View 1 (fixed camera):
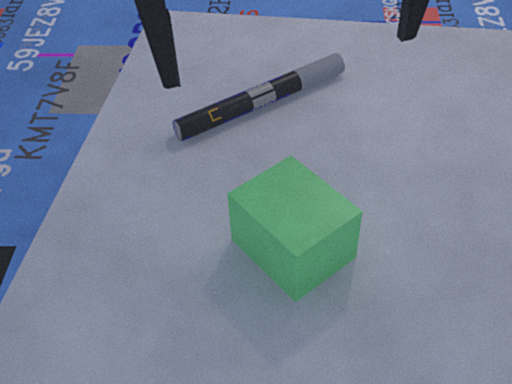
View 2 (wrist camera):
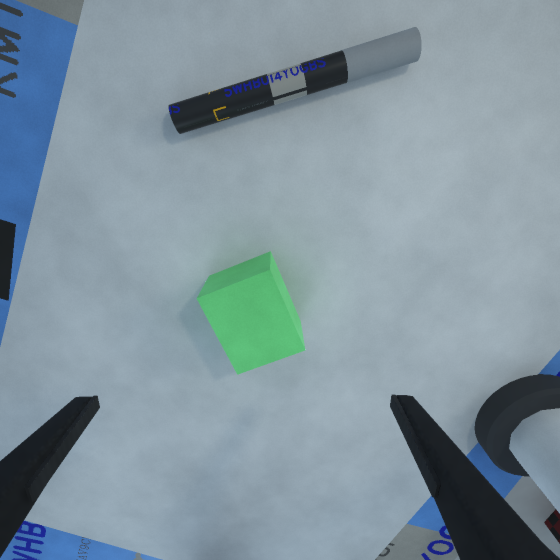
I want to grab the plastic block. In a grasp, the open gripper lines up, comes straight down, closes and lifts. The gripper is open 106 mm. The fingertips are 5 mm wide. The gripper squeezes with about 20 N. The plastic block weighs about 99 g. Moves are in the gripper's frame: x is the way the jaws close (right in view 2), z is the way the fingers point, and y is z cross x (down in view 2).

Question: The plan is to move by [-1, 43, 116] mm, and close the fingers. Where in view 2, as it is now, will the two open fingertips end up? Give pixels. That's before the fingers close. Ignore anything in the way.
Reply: [185, 341] and [330, 341]

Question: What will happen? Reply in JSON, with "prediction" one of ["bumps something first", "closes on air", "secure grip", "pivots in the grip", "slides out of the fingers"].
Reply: {"prediction": "slides out of the fingers"}

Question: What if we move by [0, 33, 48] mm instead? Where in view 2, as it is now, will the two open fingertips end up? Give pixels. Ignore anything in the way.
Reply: [154, 390] and [353, 389]

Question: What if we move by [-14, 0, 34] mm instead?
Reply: [103, 350] and [335, 350]

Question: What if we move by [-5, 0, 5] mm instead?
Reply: [93, 391] and [373, 390]

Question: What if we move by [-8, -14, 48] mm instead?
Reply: [127, 309] and [346, 310]

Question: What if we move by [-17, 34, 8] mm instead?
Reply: [82, 454] and [335, 453]

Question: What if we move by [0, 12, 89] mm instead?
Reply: [172, 319] and [341, 319]

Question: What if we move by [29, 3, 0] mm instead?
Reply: [181, 407] and [467, 405]
